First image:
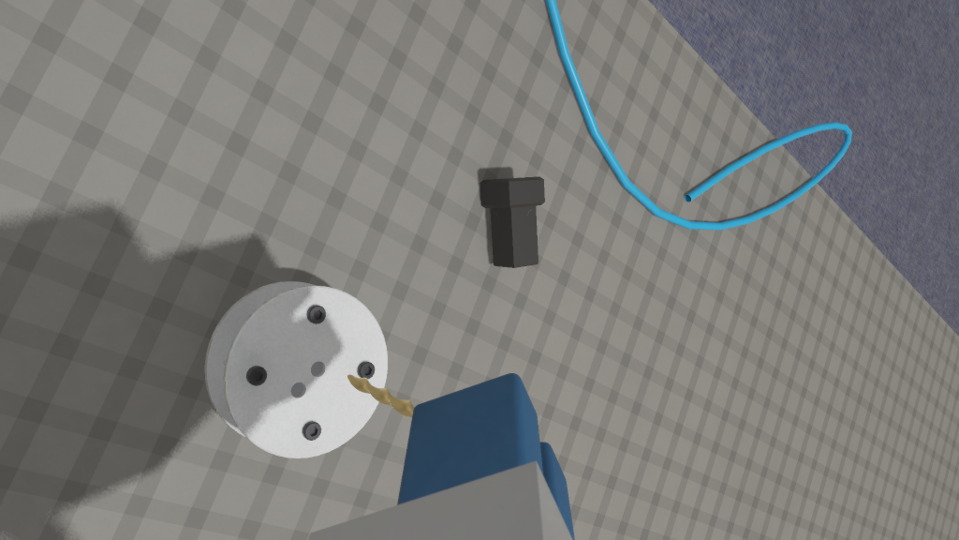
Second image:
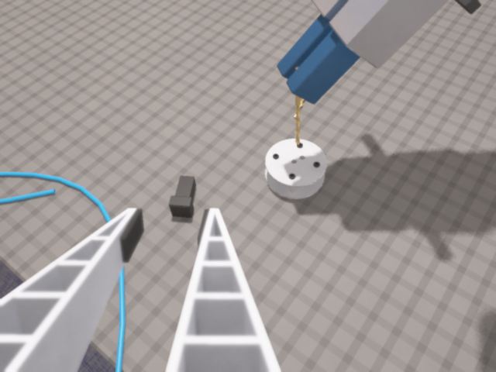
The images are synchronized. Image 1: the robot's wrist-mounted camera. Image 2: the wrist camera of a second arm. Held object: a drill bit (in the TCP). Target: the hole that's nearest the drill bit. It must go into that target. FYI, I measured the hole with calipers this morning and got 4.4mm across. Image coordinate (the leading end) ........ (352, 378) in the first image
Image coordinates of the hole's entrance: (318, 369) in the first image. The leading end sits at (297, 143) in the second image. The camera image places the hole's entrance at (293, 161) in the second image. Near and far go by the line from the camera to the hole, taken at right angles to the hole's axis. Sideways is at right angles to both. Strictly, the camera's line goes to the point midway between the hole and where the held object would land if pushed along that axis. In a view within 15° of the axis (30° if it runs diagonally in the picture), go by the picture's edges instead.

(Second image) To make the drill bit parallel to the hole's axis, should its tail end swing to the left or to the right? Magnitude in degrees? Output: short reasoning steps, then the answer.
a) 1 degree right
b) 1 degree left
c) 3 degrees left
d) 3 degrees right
Leading end at (297, 143)
30 mm back along its center line: (297, 110)
If it were straight, that would be at (300, 113)
The difference has a component of 2.7 px to the left
At about 1.48 px/mm, that's 2.7 / 1.48 = 1.8 mm
Its tail end leans asin(1.8 / 30) = 3° that way, so its leading end points to the right
=> d
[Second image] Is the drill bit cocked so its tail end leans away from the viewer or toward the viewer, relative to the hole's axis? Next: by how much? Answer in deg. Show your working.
If it were straight, the drill bit would be seen about 42° from end-on
It's seen about 49° from end-on
Its tail end leans 49 - 42 = 7° away from the viewer, so its leading end points toward the viewer
=> Away, 7 degrees
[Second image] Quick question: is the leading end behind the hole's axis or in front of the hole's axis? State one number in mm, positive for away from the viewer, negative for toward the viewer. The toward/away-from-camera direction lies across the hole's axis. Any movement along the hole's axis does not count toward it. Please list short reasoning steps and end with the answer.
The second image: leading end at (297, 143), hole at (293, 161)
The first image: leading end at (352, 378), hole at (318, 369)
Let g be the gap along the axis, d the offset away from the second image's camera, and s the offset to the right in the second image
s ≈ 1.2 mm
In the second image it looks 13.3 mm out along the axis: 0.64 g + 0.77 d = 13.3
In the first image it looks -0.9 mm across the axis (down is positive): 0.86 d + 0.5 s = -0.9
Solving: g = 22.9 mm, d = -1.7 mm
=> -1.7
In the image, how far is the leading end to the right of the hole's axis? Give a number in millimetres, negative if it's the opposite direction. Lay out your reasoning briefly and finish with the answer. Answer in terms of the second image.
Leading end at (297, 143), hole at (293, 161)
Gap along the axis ≈ 22.8 mm
Pushed straight in, it lands at (295, 163)
Its miss has a component of 1.6 px to the right
Scale that way ≈ 1.29 px/mm
Offset = 1.6 / 1.29 = 1.2 mm
=> +1.2
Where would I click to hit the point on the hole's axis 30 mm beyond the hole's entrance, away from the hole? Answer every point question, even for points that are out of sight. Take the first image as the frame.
(371, 390)
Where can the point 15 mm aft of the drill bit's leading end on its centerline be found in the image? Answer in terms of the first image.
(386, 396)
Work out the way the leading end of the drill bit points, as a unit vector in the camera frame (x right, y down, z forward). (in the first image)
[-0.66, -0.18, 0.73]
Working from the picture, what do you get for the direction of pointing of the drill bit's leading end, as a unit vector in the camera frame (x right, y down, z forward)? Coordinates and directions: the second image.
[0.07, 0.69, 0.72]
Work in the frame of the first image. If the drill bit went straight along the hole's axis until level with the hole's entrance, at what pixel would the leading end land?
(313, 363)
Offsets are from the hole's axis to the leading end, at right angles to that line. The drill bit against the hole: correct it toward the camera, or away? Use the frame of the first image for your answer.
away
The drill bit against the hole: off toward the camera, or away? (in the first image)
toward the camera
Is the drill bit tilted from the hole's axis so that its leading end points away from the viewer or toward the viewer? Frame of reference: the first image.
Toward
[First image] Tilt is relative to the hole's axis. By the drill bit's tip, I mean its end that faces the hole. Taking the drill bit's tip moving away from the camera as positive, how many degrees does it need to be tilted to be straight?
6°
